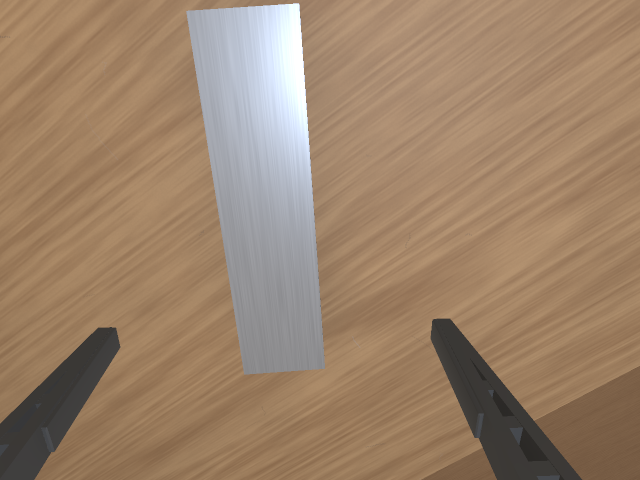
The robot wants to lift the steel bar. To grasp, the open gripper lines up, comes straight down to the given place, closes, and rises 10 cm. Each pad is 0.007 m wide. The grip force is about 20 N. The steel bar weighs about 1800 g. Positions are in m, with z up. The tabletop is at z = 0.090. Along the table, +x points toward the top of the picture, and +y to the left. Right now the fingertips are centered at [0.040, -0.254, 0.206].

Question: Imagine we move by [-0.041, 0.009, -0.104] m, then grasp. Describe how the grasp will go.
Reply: It swings in the fingers, since they grip too far from its center of mass.

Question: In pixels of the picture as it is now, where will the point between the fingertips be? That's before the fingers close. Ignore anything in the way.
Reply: [274, 286]

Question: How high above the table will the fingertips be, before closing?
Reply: 0.012 m

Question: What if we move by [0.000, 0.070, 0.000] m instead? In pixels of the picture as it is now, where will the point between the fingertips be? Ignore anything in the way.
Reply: [33, 337]

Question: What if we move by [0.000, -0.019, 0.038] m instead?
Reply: [355, 433]

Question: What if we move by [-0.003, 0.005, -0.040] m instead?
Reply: [268, 278]

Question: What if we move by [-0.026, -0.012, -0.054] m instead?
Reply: [314, 310]
